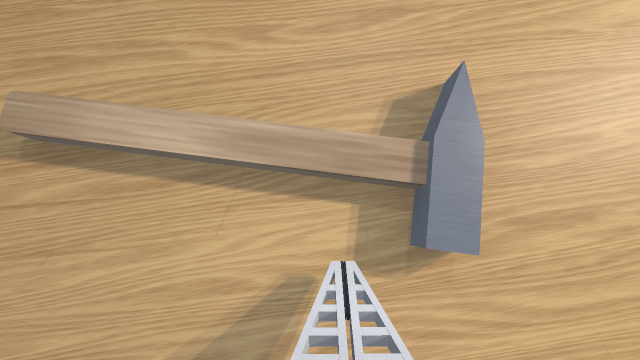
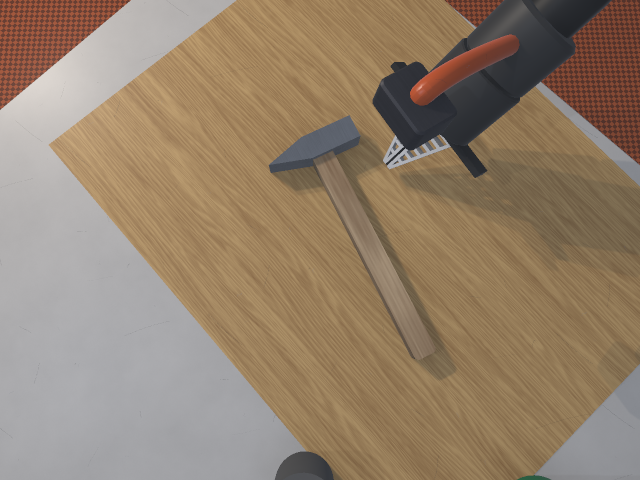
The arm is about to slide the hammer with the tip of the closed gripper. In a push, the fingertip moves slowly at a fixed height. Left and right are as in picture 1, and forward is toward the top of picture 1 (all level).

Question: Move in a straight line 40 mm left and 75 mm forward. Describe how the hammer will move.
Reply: It slides, and turns clockwise by about 20° (seen from above).

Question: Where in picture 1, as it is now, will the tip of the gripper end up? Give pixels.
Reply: (258, 104)

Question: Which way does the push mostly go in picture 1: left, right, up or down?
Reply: up

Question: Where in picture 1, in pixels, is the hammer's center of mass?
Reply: (415, 170)

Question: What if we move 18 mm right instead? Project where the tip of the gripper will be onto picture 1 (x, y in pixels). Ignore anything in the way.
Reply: (383, 264)

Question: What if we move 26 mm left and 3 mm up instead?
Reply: (283, 265)

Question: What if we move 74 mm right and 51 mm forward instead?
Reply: (498, 152)

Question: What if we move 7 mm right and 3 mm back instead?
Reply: (357, 270)
